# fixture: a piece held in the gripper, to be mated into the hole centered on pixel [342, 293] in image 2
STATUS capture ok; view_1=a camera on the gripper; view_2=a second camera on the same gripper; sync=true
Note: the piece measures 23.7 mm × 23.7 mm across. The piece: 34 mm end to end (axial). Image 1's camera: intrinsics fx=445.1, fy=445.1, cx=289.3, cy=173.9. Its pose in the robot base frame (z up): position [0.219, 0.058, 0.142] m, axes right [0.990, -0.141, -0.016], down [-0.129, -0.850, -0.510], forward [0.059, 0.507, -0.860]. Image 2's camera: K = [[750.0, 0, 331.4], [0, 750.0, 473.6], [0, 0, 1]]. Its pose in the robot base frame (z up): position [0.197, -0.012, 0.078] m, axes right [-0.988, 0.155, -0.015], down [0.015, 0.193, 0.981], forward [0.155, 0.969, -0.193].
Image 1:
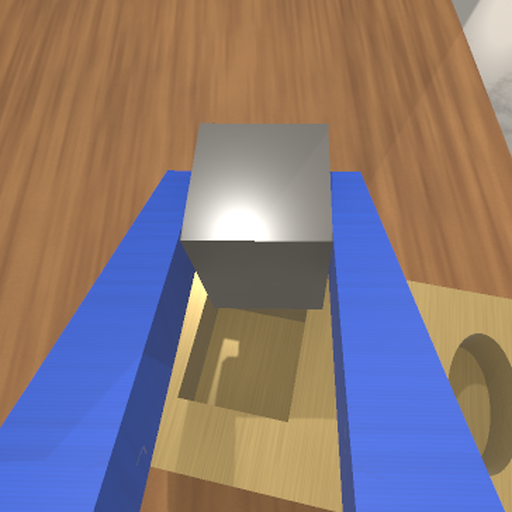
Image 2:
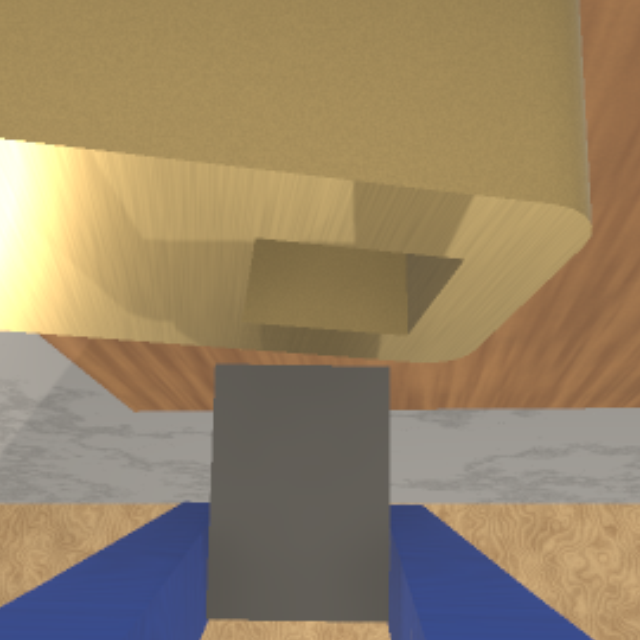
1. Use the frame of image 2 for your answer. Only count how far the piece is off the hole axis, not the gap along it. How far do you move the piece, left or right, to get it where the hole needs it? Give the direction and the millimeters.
4.8 mm right
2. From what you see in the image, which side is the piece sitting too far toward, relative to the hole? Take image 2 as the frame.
The left
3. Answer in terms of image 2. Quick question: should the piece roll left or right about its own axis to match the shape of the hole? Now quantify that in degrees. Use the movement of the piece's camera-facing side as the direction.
right, 10.2°
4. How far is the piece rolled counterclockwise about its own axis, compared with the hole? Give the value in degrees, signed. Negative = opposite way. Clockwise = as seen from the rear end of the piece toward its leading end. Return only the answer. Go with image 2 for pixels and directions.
10.2
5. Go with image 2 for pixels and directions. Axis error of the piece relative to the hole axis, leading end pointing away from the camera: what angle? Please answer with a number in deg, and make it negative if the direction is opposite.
-3.3
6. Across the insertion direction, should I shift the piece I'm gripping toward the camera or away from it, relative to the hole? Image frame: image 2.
I should shift it toward the camera.
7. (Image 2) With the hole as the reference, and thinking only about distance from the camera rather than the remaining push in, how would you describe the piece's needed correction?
Closer to the camera
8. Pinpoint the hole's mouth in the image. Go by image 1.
(245, 350)
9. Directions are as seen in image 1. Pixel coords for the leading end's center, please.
(270, 258)
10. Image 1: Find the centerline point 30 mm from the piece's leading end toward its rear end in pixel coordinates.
(261, 189)
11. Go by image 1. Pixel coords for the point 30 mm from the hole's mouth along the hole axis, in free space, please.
(227, 319)
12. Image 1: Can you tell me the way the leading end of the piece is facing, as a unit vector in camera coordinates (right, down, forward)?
[0.01, 0.56, 0.83]
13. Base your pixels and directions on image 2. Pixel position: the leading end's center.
(305, 387)
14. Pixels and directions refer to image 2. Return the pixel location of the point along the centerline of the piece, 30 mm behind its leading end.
(301, 588)
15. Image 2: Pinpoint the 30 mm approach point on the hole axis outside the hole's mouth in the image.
(338, 528)
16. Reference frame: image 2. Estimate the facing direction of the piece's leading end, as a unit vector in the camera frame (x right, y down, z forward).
[0.01, -0.99, 0.14]
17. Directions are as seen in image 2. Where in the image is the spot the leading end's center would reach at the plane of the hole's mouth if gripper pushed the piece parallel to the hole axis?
(306, 347)
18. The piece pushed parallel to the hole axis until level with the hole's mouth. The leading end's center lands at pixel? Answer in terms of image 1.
(271, 267)
